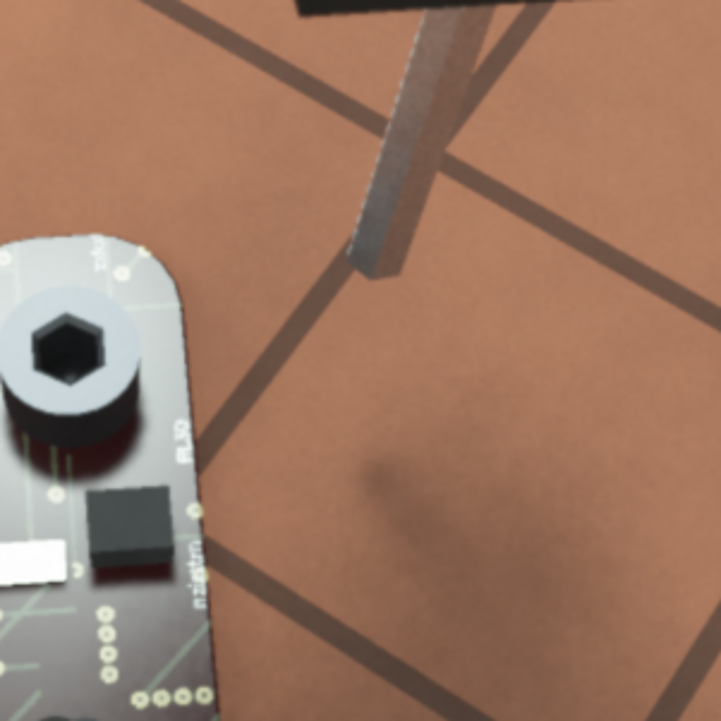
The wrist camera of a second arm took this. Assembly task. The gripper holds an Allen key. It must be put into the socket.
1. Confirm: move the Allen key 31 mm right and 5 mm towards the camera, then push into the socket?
No. That move goes the wrong way. Tilt the Allen key's upper end 6° left and 7° towards the camera, pivoting on its tip. Turn it 18° counterclockwise, as seen from its upper end. Shift the Allen key 31 mm left and 5 mm towards the camera. Then slide it straight in.
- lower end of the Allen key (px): (375, 258)
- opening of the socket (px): (68, 348)
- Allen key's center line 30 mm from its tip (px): (441, 62)
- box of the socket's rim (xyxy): [37, 320, 98, 377]
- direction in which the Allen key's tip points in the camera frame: [-0.10, 0.52, 0.85]
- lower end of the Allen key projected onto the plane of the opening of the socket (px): (362, 323)
